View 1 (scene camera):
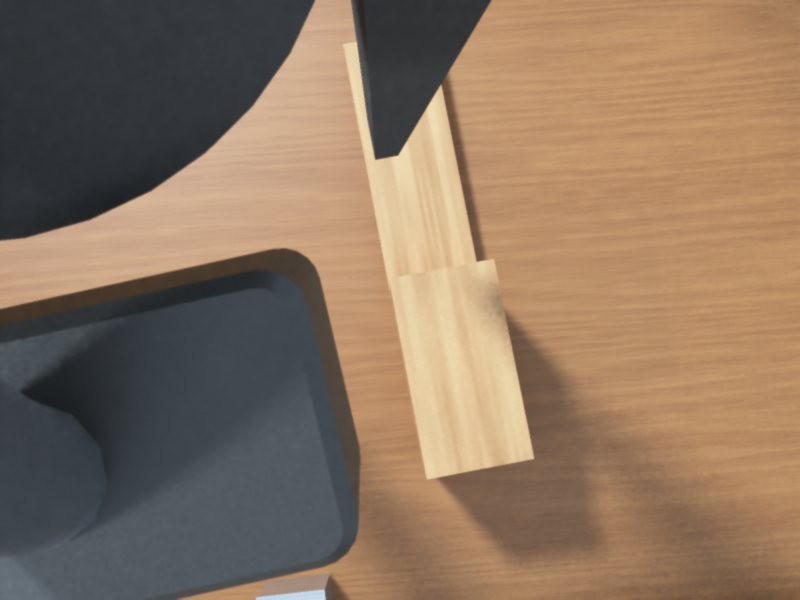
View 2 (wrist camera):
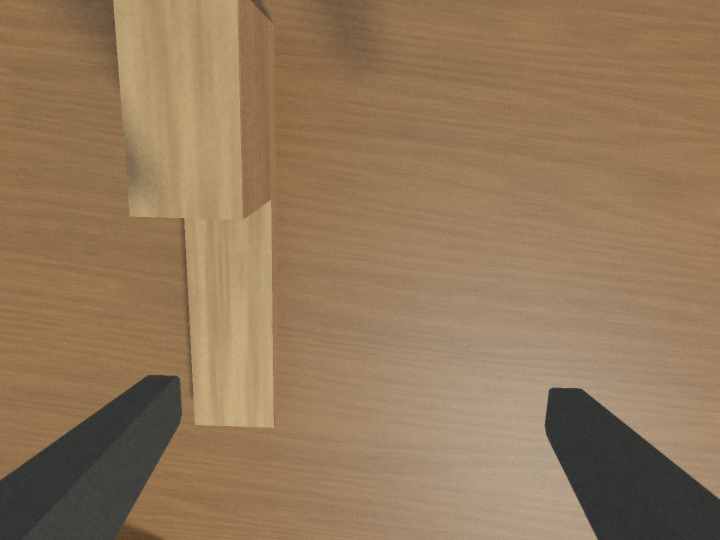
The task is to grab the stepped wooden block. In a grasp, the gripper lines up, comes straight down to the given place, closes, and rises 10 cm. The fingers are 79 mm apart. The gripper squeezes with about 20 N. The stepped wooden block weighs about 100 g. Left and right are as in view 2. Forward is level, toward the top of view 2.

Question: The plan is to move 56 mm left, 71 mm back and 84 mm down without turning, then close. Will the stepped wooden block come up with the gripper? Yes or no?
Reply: No
